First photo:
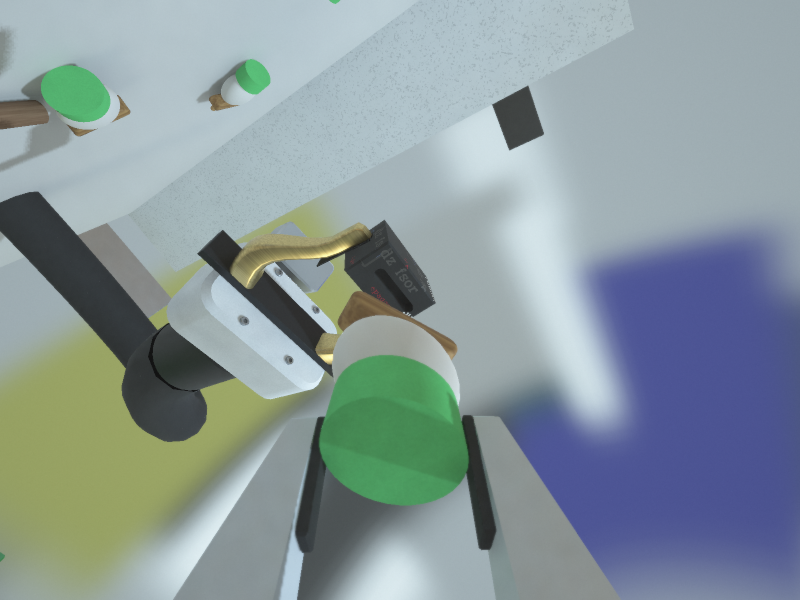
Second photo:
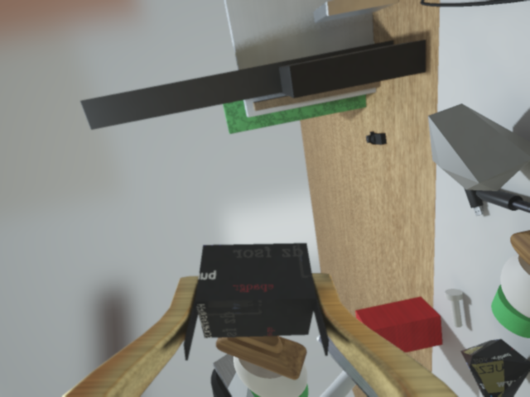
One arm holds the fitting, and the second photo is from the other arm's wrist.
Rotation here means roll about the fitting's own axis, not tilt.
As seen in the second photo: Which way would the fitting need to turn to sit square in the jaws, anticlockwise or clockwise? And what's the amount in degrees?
Clockwise, 30°
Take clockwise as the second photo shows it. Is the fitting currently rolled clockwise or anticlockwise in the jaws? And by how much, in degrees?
Anticlockwise, 30°
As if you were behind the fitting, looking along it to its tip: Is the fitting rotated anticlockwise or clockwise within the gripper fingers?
Clockwise
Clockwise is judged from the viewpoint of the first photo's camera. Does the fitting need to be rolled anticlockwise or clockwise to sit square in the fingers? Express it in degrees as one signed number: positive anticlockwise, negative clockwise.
+30
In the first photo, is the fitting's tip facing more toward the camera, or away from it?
Away
